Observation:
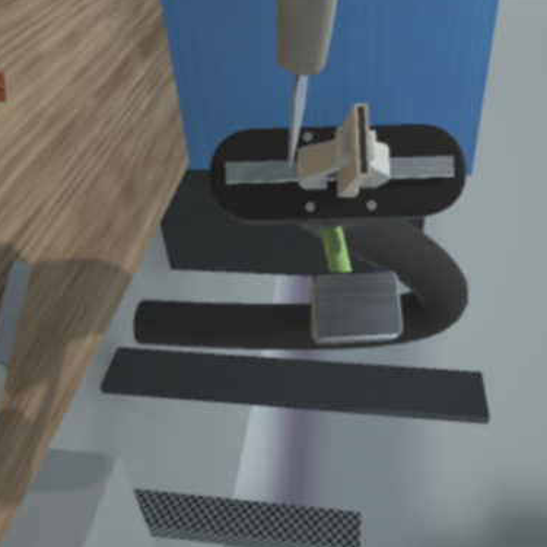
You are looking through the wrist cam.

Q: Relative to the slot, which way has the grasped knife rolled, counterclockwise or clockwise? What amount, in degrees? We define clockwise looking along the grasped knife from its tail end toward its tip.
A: 14° clockwise
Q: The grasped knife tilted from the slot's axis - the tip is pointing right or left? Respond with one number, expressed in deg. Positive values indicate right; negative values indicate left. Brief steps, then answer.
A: Tip at (295, 143)
50 mm back along its center line: (300, 87)
If it were straight, that would be at (301, 109)
The difference has a component of 1.2 px left
At about 3.3 px/mm, that's 1.2 / 3.3 = 0.4 mm
Its tail end leans asin(0.4 / 50) = 0° that way
Final answer: 0
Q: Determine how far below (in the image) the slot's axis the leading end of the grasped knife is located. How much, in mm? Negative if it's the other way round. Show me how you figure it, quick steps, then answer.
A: Tip at (295, 143), slot at (362, 139)
Gap along the axis ≈ 12.9 mm
Pushed straight in, it lands at (294, 149)
Its miss has a component of 10.2 px down in the image
Scale that way ≈ 2.4 px/mm
Offset = 10.2 / 2.4 = 4.2 mm
Final answer: 4.2
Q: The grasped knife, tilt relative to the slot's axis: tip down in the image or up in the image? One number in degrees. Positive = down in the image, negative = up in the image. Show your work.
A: Tip at (295, 143)
50 mm back along its center line: (300, 87)
If it were straight, that would be at (301, 109)
The difference has a component of 21.8 px up in the image
At about 3.23 px/mm, that's 21.8 / 3.23 = 6.7 mm
Its tail end leans asin(6.7 / 50) = 8° that way, so its tip points down in the image
Final answer: 8
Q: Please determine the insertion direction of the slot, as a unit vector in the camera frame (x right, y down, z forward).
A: [-0.02, 0.10, 0.99]
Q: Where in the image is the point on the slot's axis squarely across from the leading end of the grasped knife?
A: (367, 132)
